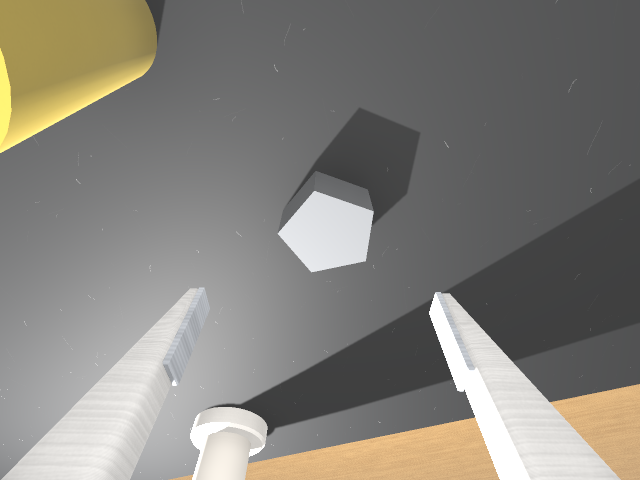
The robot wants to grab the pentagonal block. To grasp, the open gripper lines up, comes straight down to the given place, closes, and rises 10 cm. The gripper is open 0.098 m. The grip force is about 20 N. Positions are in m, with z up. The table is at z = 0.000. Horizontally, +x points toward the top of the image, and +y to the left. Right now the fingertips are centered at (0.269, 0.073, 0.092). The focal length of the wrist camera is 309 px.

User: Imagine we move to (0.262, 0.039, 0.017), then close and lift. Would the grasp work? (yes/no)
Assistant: no

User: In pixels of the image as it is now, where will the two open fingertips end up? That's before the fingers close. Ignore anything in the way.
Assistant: (298, 222) and (450, 225)
